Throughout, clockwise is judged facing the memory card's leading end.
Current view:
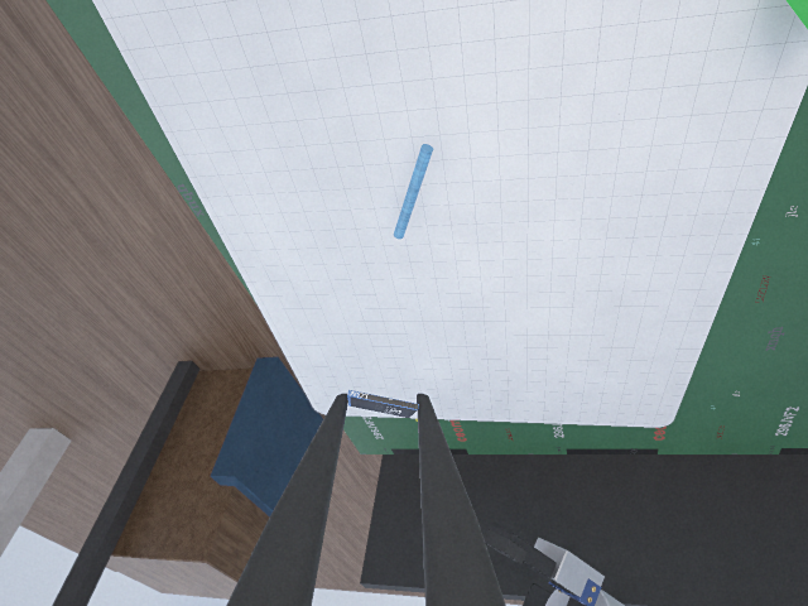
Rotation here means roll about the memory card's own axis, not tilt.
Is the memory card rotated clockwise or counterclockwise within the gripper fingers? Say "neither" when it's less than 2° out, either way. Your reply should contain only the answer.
counterclockwise

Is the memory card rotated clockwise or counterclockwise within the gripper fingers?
counterclockwise
